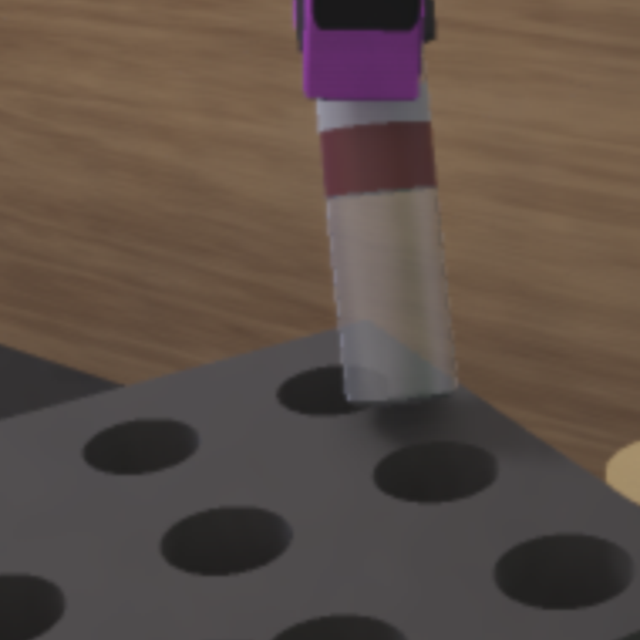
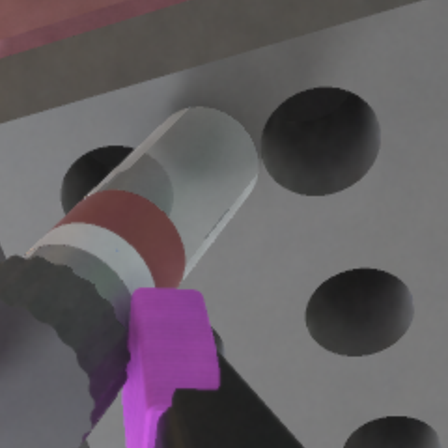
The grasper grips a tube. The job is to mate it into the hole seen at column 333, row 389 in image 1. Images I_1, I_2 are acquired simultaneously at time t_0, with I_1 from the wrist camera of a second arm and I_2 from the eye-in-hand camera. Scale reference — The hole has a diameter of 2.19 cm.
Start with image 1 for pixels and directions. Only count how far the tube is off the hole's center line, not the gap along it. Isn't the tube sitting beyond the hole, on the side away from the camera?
No
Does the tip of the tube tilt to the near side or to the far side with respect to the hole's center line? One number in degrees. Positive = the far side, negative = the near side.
-21
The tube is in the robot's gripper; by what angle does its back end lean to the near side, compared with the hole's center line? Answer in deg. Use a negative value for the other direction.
-21
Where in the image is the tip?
(403, 398)
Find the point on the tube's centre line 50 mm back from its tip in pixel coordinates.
(374, 124)
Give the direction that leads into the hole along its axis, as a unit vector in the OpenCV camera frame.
[0.02, 0.95, 0.32]
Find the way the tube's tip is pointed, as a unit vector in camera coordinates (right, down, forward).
[0.10, 0.99, -0.03]
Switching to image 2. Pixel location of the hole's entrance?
(116, 197)
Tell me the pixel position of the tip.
(206, 158)
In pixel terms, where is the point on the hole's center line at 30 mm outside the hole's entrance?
(107, 281)
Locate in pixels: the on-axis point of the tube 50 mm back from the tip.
(90, 287)
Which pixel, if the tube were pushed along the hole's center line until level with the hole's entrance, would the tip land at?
(206, 148)
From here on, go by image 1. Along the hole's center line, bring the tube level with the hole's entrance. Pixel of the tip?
(404, 419)
